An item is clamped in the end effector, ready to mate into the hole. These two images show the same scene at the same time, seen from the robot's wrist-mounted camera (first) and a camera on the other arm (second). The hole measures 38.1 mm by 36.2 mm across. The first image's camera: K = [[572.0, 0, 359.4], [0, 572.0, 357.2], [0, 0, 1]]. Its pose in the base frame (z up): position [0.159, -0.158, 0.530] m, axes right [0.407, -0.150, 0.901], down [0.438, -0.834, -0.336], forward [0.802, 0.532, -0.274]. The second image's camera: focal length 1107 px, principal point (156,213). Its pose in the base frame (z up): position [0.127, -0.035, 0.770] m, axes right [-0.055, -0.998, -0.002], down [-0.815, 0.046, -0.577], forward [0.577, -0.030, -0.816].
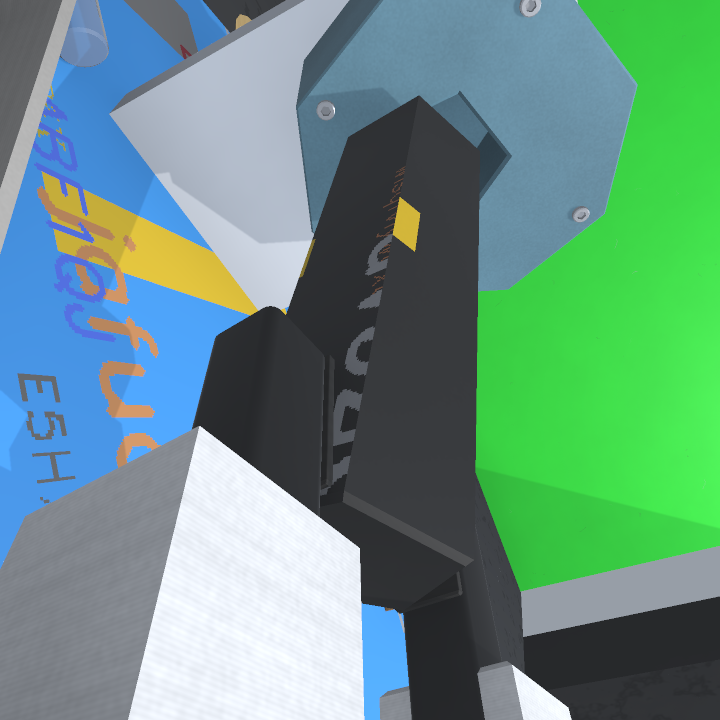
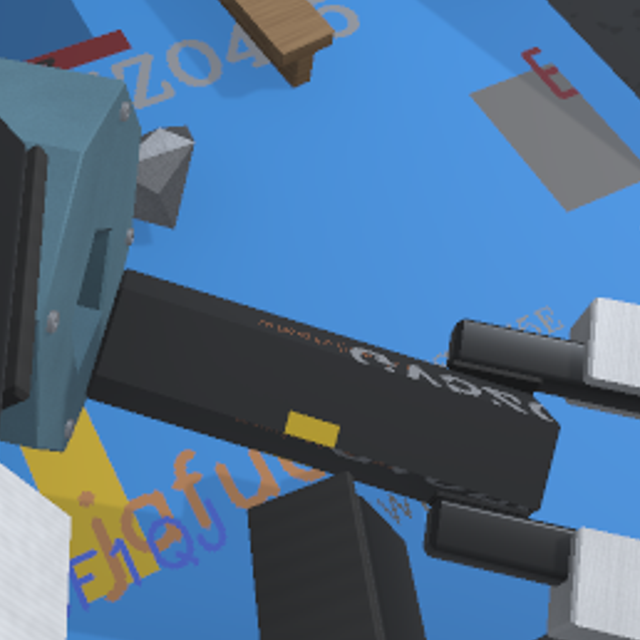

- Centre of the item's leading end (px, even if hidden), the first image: (411,162)
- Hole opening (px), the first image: (438,166)
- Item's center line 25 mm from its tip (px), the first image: (402,211)
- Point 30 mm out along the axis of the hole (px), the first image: (453,216)
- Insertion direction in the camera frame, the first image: [-0.02, -0.67, 0.74]
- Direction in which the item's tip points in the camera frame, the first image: [0.15, -0.72, 0.67]
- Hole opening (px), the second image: (92,293)
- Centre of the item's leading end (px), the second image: (104,331)
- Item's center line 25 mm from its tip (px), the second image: (196,359)
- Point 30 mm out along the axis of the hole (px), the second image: (205,317)
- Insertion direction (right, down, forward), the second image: [-0.97, -0.19, 0.14]
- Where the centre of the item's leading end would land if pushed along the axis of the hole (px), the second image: (86,327)
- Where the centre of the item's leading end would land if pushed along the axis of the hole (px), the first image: (410,155)
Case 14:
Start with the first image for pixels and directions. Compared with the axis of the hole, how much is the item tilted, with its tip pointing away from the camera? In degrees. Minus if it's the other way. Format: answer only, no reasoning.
-2
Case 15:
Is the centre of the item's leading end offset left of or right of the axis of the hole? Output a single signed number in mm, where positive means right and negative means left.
-6.9
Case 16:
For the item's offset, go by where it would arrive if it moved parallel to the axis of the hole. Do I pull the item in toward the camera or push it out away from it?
Push it out away from the camera, 5.8 mm.
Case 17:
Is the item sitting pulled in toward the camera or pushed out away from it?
Pulled in toward the camera, 5.8 mm.
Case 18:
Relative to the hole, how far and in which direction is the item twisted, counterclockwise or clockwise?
It's twisted 8° counterclockwise.
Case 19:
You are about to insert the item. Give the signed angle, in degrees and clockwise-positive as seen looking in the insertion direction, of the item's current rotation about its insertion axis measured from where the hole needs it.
-8°
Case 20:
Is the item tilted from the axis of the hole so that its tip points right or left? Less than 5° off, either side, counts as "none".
Right
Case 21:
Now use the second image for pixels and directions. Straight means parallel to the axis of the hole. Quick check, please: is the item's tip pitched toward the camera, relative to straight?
Yes
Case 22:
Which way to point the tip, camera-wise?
Away from the camera.
